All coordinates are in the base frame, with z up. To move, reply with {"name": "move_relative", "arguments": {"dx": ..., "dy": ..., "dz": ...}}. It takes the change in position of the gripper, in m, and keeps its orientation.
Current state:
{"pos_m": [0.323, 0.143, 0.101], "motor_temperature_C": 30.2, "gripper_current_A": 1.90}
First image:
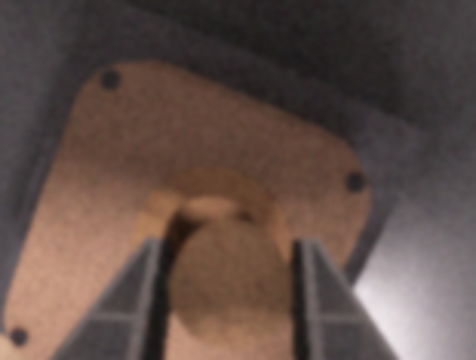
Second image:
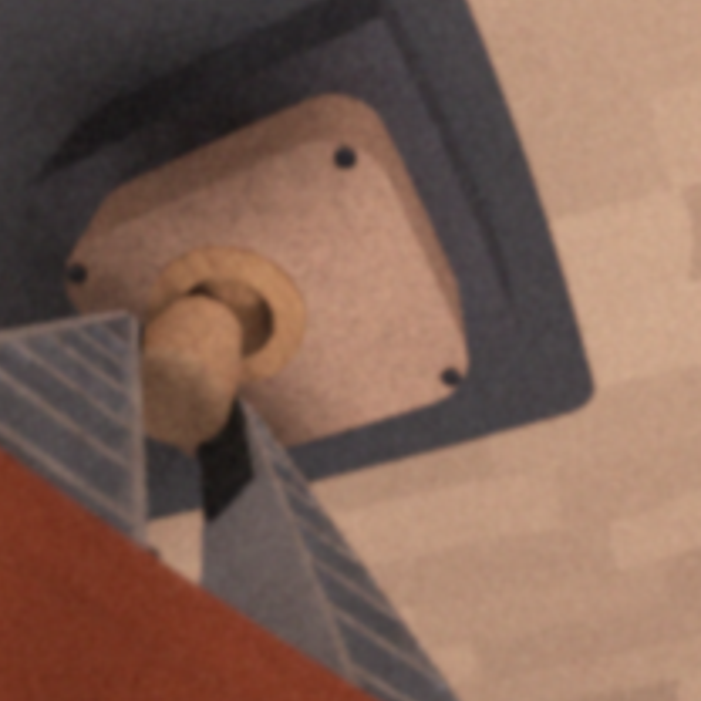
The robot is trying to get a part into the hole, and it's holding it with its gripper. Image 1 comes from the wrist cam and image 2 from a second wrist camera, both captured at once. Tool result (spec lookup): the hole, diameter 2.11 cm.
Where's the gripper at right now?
[0.323, 0.143, 0.101]
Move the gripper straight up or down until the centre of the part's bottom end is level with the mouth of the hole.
{"name": "move_relative", "arguments": {"dx": 0.000, "dy": 0.000, "dz": -0.010}}
